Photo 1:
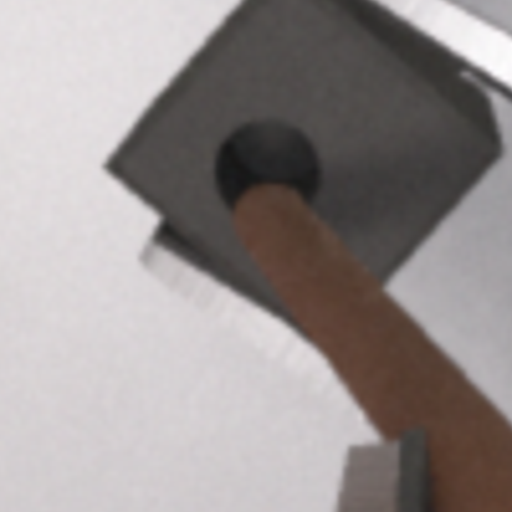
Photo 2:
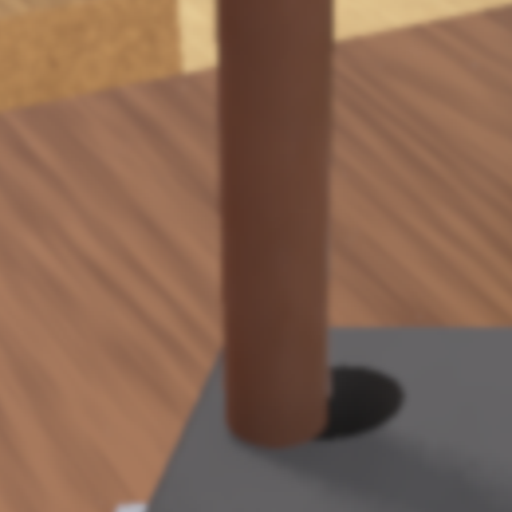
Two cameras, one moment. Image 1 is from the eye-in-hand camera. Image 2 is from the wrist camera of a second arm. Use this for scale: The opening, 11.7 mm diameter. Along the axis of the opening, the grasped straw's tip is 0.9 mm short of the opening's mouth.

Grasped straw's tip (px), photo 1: (270, 219)
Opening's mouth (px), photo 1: (267, 172)
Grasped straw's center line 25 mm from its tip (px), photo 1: (303, 259)
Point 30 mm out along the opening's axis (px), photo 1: (250, 222)
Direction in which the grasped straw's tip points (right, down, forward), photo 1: [-0.20, -0.15, 0.97]
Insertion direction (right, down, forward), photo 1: [-0.02, -0.17, 0.99]
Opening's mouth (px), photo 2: (330, 401)
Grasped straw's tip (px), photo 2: (275, 415)
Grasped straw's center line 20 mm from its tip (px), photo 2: (275, 196)
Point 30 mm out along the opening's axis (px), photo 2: (290, 41)
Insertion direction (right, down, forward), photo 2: [0.10, 0.89, 0.44]
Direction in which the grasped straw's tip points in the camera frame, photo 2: [-0.01, 0.82, 0.57]
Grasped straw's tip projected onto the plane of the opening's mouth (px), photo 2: (277, 424)
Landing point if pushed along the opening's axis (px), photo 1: (270, 217)
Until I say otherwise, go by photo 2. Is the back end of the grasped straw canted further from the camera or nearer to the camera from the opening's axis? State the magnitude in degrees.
9 degrees nearer
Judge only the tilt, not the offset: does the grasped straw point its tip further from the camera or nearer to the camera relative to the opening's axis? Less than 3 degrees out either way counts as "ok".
Further
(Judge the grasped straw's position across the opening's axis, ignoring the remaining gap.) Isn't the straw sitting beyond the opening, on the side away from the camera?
No
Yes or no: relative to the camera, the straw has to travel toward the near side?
No
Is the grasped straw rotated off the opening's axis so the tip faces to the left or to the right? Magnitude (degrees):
6 degrees left
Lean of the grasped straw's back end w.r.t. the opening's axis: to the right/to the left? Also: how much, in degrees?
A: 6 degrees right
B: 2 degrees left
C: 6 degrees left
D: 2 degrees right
A
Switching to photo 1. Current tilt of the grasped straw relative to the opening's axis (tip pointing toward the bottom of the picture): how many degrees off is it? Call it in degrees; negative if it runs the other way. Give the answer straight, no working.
+1
